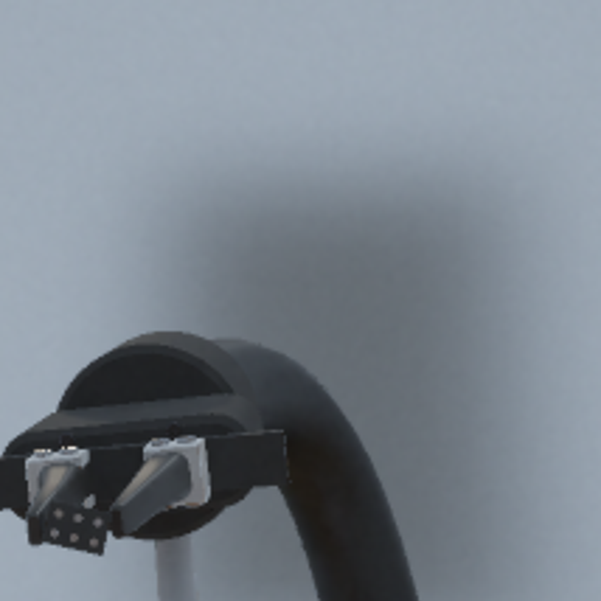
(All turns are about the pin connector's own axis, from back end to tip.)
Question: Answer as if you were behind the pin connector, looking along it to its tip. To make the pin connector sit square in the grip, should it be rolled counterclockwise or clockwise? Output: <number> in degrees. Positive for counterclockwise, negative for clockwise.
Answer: -18

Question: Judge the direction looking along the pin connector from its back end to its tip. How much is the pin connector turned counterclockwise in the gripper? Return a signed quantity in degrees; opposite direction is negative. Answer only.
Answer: 18

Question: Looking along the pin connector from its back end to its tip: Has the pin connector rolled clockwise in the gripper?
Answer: no

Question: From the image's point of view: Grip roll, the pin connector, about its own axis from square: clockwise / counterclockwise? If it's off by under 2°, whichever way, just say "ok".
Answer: clockwise
